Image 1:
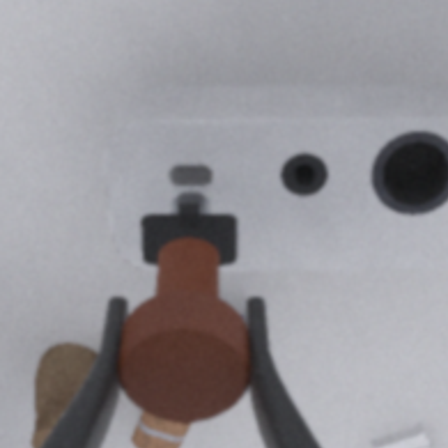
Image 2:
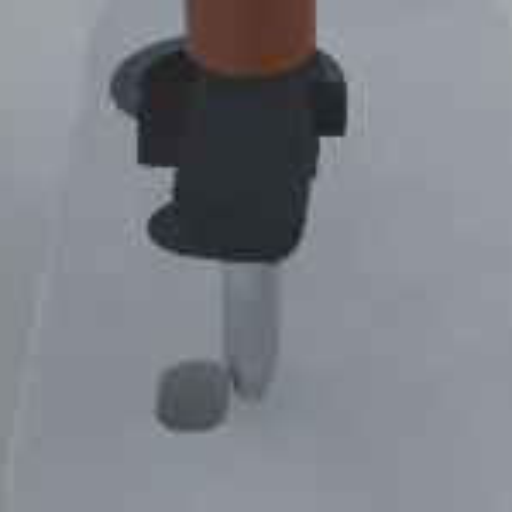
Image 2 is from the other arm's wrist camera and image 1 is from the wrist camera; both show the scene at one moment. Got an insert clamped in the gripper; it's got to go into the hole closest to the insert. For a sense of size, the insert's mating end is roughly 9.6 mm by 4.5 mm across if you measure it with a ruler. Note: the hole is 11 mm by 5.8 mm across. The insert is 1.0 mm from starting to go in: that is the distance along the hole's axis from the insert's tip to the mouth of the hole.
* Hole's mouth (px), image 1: [190, 176]
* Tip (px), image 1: [191, 195]
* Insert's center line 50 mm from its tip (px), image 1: [186, 313]
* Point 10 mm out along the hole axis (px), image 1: [187, 193]
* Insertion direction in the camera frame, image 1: [0.05, -0.44, 0.89]
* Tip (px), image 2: [253, 384]
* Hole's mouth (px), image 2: [193, 394]
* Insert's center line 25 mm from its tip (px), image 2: [251, 92]
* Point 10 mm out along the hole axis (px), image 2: [187, 287]
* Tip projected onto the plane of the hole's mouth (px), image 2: [253, 394]
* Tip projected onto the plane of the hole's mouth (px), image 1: [191, 194]
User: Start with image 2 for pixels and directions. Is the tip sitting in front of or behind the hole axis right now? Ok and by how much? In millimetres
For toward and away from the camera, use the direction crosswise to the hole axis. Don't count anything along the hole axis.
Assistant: 0 mm
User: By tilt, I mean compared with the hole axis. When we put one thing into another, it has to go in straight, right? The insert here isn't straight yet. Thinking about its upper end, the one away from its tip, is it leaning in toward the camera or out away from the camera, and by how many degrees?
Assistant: Out away from the camera, 3 degrees.
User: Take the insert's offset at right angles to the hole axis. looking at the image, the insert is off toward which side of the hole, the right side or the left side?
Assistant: the right side
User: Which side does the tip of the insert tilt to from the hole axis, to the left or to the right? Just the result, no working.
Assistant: Left
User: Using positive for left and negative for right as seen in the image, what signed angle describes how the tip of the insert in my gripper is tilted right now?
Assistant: 2°
